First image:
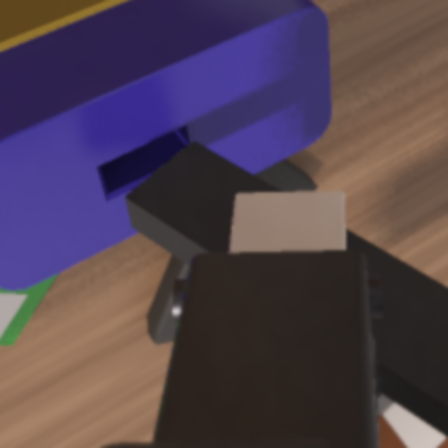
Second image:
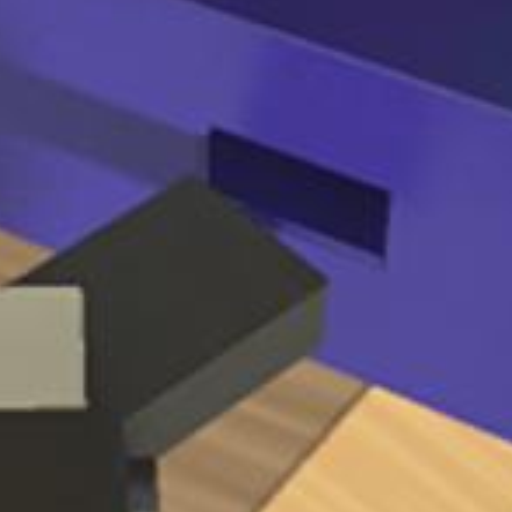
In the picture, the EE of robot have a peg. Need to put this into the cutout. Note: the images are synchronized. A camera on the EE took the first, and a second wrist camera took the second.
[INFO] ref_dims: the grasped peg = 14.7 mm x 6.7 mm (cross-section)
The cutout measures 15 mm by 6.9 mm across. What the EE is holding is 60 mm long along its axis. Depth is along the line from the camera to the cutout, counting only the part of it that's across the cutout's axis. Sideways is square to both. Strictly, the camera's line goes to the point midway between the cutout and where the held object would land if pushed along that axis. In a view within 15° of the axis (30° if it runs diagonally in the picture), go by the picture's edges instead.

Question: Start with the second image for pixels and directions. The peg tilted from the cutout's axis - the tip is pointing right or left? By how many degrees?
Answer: right, 16 degrees
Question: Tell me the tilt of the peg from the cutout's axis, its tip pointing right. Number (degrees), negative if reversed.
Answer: +16
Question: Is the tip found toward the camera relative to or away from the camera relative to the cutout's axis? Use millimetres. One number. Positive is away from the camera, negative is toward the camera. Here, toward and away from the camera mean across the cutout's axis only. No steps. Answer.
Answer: +0.7
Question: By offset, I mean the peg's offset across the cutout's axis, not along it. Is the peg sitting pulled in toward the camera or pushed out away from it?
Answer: Pushed out away from the camera, 0.7 mm.
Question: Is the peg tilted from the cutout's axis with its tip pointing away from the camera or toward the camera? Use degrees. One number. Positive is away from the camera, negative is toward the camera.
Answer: -9
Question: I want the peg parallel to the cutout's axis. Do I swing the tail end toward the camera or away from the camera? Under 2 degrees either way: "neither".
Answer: toward
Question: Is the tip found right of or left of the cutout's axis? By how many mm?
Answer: right, 1.2 mm
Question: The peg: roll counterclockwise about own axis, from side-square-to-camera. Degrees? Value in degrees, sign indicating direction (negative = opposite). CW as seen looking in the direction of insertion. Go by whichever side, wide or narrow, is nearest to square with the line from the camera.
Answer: +33
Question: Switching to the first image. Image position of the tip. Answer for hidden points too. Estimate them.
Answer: (159, 180)
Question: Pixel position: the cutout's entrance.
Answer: (149, 161)
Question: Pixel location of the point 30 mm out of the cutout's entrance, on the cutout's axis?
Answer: (244, 294)
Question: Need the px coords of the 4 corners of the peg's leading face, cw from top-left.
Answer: (125, 194), (186, 146), (189, 167), (130, 215)
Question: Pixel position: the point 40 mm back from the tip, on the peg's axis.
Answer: (369, 311)
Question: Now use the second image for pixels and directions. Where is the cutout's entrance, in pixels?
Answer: (289, 195)
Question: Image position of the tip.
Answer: (265, 251)
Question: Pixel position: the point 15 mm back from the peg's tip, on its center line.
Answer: (111, 350)
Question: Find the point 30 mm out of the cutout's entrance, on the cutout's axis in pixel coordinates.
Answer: (80, 457)
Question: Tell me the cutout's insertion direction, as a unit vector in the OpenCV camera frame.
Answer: [0.54, -0.52, 0.66]
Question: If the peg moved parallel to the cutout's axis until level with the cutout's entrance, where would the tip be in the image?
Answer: (298, 209)
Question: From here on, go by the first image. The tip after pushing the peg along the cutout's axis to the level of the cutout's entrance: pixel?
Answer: (143, 159)
